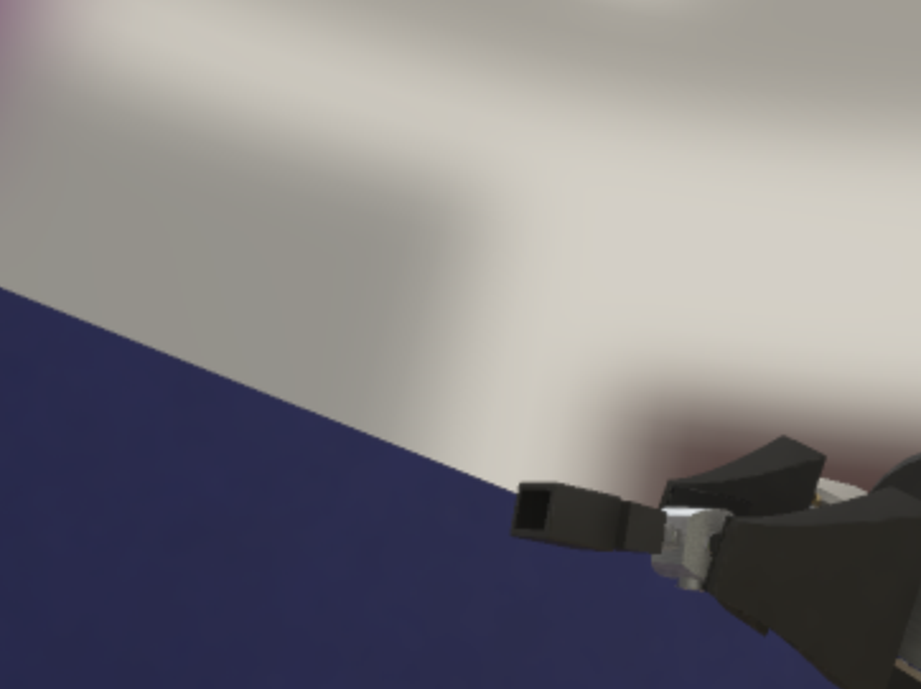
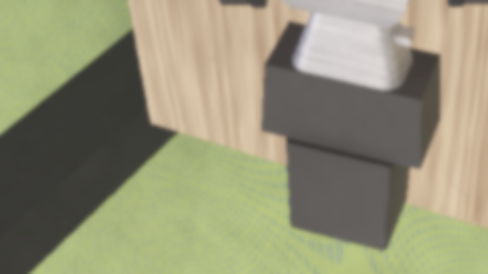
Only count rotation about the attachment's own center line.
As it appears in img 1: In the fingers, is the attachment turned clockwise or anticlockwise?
anticlockwise

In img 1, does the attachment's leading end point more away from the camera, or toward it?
toward
